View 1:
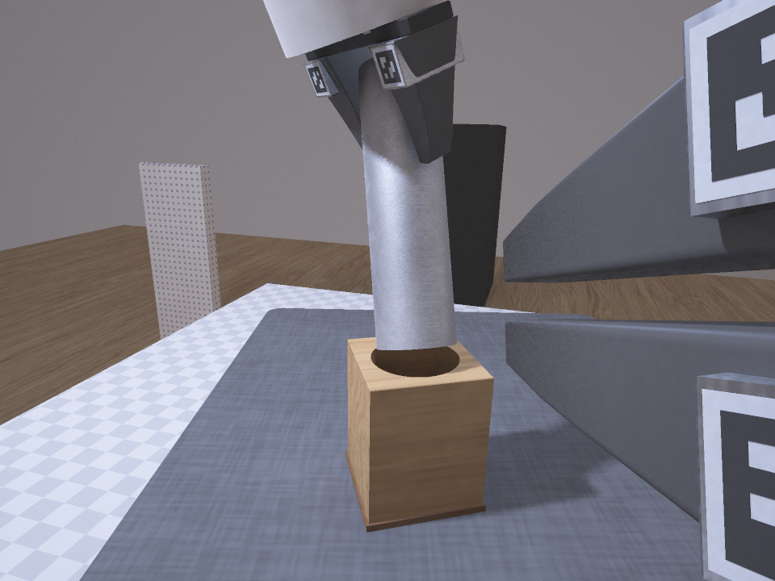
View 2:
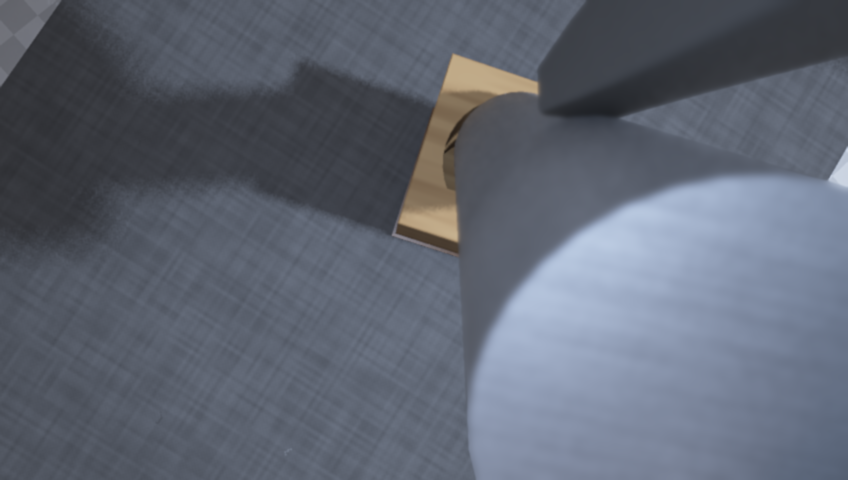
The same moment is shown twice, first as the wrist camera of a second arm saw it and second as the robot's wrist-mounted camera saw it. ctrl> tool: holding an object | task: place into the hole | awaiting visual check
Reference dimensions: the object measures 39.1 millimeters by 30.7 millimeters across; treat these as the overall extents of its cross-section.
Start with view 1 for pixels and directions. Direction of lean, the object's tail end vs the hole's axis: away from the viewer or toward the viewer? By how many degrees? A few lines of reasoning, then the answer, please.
If it were straight, the object would be seen about 66° from end-on
It's seen about 86° from end-on
Its tail end leans 86 - 66 = 20° away from the viewer, so its tip points toward the viewer
Answer: away, 20 deg
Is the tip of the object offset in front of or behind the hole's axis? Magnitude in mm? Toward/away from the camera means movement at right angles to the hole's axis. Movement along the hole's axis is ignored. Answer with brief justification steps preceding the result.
View 1: tip at [416, 346], hole at [415, 356]
View 2: tip at [516, 156], hole at [510, 165]
Let g be the gap along the axis, d the offset away from view 1's camera, and s the offset to the right in view 1
s ≈ 0.5 mm
In view 1 it looks 5.3 mm out along the axis: 0.91 g + 0.42 d = 5.3
In view 2 it looks 3.1 mm out along the axis: 0.27 g - 0.93 d - 0.26 s = 3.1
Solving: g = 6.5 mm, d = -1.6 mm
Answer: in front, 1.6 mm
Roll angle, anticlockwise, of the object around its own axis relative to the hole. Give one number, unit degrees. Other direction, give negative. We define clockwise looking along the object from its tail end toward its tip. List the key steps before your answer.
Across its tip, its midline runs from [379, 349] to [452, 342]
Matched to the hole, that would run from [377, 349] to [454, 342]
So it's rolled about 6° anticlockwise
Answer: 6
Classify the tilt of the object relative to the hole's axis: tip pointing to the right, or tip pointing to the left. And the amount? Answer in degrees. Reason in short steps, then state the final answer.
Tip at [416, 346]
50 mm back along its center line: [409, 244]
If it were straight, that would be at [420, 245]
The difference has a component of 11.8 px to the left
At about 2.11 px/mm, that's 11.8 / 2.11 = 5.6 mm
Its tail end leans asin(5.6 / 50) = 6° that way, so its tip points to the right
Answer: right, 6 deg
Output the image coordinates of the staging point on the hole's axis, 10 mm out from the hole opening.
[415, 338]
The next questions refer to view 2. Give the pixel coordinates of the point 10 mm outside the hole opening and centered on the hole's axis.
[517, 159]
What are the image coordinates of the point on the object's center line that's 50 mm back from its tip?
[542, 190]
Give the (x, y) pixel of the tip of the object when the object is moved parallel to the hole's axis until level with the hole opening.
[511, 160]
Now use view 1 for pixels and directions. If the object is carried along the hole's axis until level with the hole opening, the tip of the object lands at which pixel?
[416, 358]
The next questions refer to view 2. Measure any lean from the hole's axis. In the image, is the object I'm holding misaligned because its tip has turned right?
Yes
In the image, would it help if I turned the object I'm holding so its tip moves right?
No
